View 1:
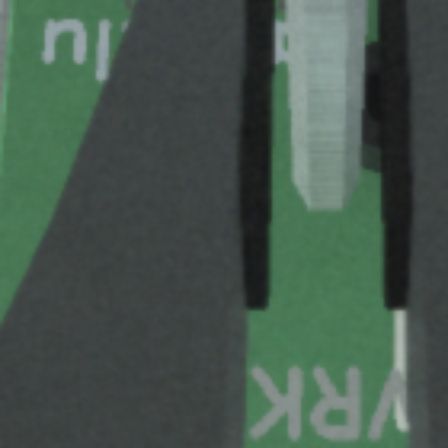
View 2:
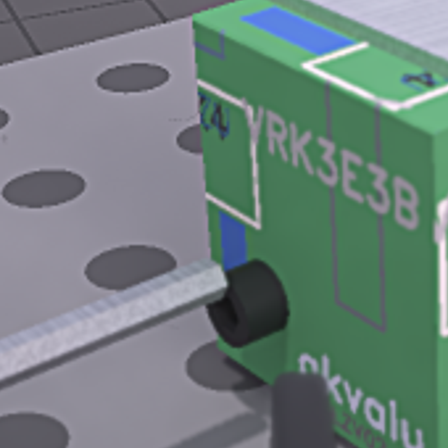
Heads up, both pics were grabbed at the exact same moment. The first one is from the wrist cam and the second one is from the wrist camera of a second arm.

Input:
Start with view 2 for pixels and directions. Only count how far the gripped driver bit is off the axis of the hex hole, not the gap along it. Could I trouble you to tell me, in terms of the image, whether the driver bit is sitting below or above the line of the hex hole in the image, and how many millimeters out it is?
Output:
Above, 4.2 mm
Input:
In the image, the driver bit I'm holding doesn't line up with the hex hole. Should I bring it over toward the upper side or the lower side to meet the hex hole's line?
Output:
lower
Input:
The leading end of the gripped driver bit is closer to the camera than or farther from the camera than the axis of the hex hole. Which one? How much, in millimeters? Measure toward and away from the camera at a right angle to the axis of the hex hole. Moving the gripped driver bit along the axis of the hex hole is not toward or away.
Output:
Closer, 9.1 mm
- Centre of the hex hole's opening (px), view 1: (390, 93)
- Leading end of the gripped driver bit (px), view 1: (326, 183)
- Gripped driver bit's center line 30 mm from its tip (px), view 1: (326, 38)
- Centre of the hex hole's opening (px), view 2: (225, 312)
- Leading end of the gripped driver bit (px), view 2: (216, 276)
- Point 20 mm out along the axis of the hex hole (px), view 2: (82, 372)
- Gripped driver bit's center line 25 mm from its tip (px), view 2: (24, 355)
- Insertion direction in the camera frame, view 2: [0.80, -0.29, 0.53]
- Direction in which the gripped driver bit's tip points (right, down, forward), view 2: [0.80, -0.29, 0.53]
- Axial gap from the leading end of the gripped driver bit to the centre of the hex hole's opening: 4.1 mm
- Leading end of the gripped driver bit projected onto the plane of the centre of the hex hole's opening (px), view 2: (246, 264)
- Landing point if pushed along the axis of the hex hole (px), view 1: (326, 199)
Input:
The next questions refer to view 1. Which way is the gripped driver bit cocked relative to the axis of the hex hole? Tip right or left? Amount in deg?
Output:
0°
